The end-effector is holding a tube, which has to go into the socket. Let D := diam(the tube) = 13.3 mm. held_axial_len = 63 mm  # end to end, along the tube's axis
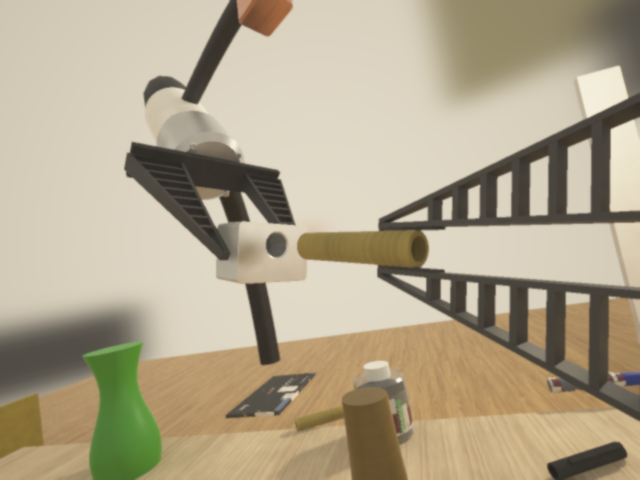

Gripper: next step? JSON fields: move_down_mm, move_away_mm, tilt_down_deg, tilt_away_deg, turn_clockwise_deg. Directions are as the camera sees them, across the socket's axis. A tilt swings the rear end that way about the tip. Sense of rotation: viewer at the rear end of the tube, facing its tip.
{"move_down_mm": 0.0, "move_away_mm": 0.0, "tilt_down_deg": 0, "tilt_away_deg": 0, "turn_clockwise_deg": 0}
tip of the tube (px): (307,246)
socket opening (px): (277,245)
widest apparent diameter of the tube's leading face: 27 px
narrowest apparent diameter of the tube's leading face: 21 px
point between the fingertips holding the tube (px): (381,248)
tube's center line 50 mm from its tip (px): (390,248)
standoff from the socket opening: 26.8 mm
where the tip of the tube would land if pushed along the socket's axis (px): (277,245)
